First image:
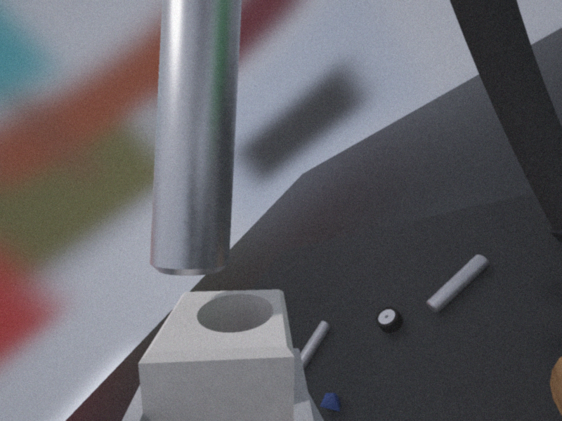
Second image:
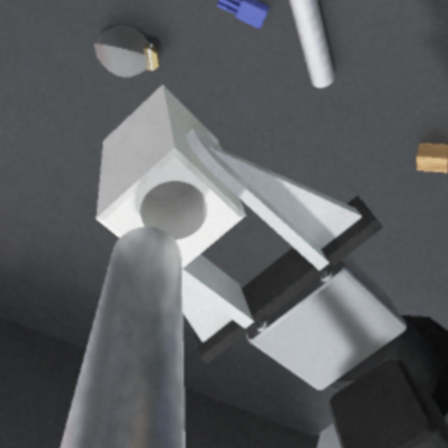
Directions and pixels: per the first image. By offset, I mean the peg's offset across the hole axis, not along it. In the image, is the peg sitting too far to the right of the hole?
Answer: No
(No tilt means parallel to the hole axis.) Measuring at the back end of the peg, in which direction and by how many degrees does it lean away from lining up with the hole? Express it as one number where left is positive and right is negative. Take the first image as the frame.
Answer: -4.9°
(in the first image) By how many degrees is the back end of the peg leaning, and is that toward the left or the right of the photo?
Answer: 4.9°, toward the right.
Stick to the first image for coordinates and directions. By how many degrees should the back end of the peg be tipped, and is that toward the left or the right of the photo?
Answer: 4.9°, toward the left.
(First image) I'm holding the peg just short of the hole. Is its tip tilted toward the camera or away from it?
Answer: Toward the camera.
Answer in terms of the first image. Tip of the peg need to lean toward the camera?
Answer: No
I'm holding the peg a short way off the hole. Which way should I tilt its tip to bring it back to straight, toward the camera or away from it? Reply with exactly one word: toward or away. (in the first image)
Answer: away
